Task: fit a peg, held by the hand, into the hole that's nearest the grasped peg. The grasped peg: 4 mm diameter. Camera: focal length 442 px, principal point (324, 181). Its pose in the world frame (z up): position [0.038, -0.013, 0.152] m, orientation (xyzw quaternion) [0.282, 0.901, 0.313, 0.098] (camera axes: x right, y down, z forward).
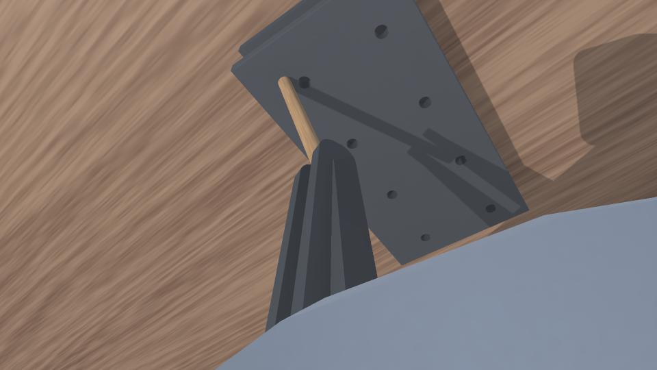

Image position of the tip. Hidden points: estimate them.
(284, 82)

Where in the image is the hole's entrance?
(304, 82)

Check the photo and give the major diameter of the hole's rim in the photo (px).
13

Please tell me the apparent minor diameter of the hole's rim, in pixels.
12

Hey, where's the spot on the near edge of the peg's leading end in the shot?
(285, 76)

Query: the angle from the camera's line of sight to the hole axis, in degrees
25.8

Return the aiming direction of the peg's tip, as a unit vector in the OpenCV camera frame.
[-0.24, -0.57, 0.79]

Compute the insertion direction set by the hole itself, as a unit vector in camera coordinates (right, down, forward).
[0.00, -0.62, 0.78]

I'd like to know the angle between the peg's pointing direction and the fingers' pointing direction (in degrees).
14.3

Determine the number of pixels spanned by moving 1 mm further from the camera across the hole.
2.9

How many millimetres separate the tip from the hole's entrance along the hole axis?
2.0 mm

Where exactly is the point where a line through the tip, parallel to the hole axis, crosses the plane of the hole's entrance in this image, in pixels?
(284, 79)

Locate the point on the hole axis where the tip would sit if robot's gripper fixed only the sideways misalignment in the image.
(304, 85)

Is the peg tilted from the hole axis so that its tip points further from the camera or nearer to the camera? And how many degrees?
4.5 degrees further

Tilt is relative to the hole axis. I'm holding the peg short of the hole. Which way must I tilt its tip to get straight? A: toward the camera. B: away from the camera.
A

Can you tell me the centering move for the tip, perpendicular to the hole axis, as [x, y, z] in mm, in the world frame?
[-4.5, 4.3, 0.0]

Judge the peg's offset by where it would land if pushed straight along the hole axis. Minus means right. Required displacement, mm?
-6.3 mm

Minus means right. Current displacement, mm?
6.3 mm

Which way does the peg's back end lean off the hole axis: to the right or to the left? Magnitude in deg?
13.6 degrees right

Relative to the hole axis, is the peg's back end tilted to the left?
No

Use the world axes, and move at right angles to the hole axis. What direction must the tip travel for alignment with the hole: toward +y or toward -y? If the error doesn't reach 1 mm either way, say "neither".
+y

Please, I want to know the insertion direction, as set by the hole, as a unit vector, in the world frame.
[0.00, 0.00, -1.00]

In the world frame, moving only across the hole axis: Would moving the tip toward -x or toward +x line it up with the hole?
-x
